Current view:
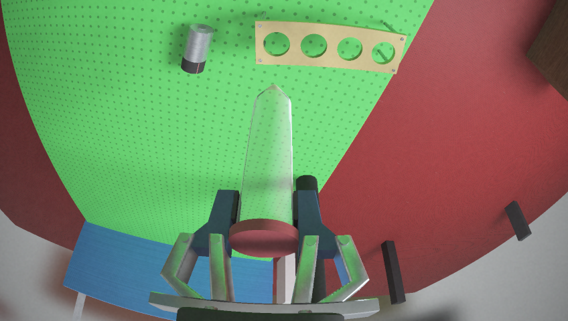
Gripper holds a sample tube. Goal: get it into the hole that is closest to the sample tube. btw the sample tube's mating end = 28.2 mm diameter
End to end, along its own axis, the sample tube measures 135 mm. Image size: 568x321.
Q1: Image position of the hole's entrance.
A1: (276, 44)

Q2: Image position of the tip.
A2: (273, 87)

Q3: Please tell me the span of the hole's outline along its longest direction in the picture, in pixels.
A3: 27 px

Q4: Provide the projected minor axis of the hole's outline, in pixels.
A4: 24 px

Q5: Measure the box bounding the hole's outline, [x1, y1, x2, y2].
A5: [263, 32, 290, 56]

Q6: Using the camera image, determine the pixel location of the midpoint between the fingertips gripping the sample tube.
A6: (266, 196)

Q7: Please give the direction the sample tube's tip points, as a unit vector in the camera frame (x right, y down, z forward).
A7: [0.00, -0.74, 0.68]

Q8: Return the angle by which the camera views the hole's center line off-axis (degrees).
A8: 21.1°

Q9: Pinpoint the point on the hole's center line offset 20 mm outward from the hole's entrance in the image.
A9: (275, 51)

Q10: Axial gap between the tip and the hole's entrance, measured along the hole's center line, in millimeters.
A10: Hard to tell at this size: probably 63 to 93 mm. A closer look would help.

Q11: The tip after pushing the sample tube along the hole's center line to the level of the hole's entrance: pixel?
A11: (276, 49)

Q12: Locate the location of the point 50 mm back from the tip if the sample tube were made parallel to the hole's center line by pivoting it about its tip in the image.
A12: (271, 125)

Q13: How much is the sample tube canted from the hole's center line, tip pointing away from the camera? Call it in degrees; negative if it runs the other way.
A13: -0.8

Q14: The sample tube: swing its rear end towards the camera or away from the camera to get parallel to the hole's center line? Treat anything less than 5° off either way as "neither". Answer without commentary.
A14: neither

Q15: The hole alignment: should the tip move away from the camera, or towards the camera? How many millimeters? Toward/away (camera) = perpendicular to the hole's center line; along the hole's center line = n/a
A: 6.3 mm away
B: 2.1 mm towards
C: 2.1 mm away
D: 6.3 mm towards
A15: D

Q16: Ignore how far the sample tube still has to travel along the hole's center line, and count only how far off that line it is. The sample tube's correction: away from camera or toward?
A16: Toward the camera.
